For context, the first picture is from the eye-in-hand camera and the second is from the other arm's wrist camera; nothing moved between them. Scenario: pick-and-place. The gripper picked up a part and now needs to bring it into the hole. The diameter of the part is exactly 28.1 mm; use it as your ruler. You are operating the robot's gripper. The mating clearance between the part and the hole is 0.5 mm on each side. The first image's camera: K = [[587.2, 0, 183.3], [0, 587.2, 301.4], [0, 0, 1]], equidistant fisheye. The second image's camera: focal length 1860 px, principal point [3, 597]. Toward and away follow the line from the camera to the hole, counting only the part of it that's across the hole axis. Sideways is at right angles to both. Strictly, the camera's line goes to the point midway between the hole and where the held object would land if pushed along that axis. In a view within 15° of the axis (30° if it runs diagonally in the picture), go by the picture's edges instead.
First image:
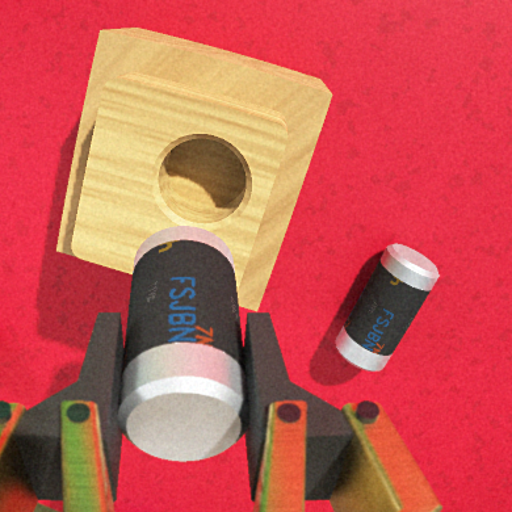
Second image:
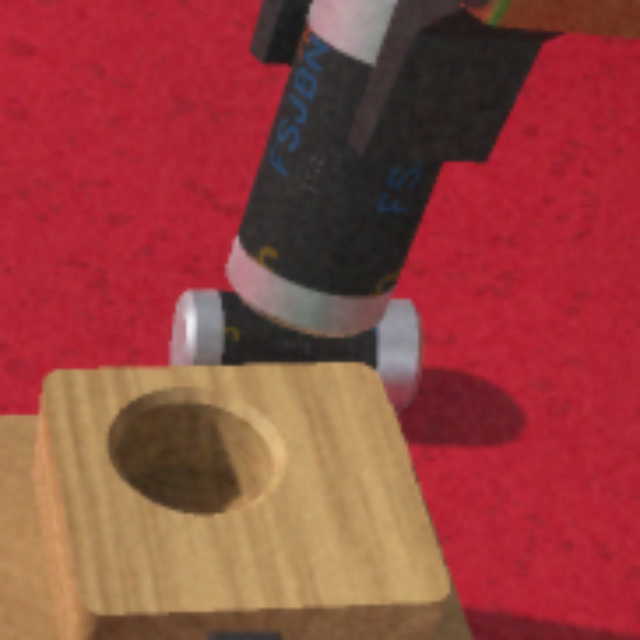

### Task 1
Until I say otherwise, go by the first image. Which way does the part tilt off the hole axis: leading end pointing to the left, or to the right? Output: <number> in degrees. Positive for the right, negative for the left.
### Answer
-13

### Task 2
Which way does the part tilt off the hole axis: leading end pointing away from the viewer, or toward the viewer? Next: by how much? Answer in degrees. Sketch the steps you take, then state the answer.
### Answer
Leading end at [183, 263]
50 mm back along its center line: [183, 400]
If it were straight, that would be at [147, 359]
The difference has a component of 29.2 px away from the viewer
At about 3.78 px/mm, that's 29.2 / 3.78 = 7.7 mm
Its rear end leans asin(7.7 / 50) = 9° that way, so its leading end points toward the viewer
Answer: 9° toward

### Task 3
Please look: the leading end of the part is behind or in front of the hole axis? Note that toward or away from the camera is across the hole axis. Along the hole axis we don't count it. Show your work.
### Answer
The first image: leading end at [183, 263], hole at [201, 183]
The second image: leading end at [301, 300], hole at [196, 449]
Let g be the gap along the axis, d the offset away from the first image's camera, and s the offset to the right in the first image
s ≈ 4.5 mm
In the first image it looks 22.6 mm out along the axis: 0.3 g + 0.95 d - 0.04 s = 22.6
In the second image it looks 28.4 mm out along the axis: 0.72 g + 0.14 d + 0.68 s = 28.4
Solving: g = 32.5 mm, d = 13.7 mm
Answer: Behind

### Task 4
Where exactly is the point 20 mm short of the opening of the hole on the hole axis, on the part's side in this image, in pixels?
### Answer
[192, 201]

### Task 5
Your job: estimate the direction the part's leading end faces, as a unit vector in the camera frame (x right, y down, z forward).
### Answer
[0.00, -0.64, 0.76]

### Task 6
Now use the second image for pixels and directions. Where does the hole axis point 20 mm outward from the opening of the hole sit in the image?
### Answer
[213, 368]

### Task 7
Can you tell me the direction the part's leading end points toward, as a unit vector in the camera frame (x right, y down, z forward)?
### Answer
[-0.22, 0.78, 0.59]

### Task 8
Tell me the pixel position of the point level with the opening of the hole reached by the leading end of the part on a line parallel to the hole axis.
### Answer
[268, 435]

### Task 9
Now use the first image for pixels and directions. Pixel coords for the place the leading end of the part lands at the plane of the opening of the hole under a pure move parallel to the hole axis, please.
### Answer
[198, 225]
